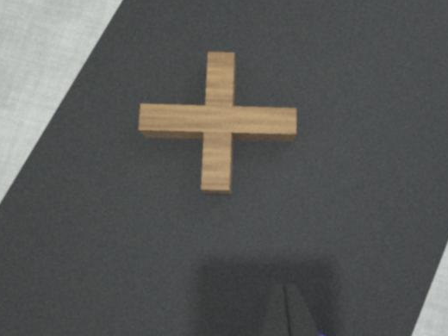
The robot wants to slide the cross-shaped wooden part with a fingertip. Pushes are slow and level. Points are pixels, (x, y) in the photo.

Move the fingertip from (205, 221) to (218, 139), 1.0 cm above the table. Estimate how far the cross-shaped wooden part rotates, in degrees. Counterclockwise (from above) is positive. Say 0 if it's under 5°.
0
